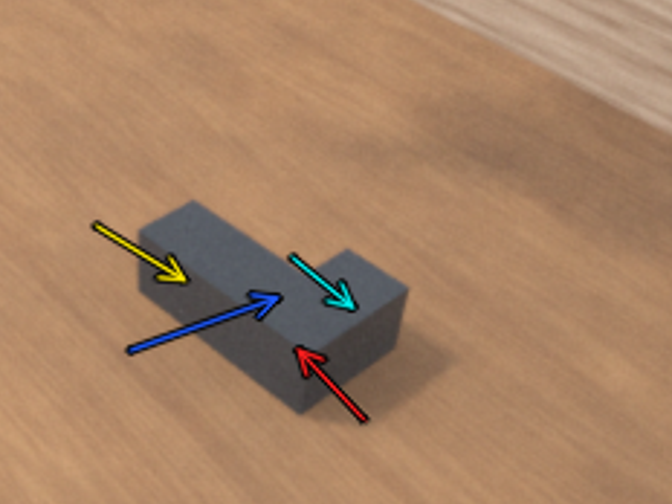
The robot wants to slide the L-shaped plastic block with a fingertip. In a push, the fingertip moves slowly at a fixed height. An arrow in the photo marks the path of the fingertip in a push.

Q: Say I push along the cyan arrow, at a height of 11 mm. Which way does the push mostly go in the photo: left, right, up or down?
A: right

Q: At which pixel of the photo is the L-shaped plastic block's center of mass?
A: (266, 304)

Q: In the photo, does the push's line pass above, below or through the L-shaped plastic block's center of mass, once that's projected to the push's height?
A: Above it

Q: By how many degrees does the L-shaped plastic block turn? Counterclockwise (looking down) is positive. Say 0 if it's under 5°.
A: -19
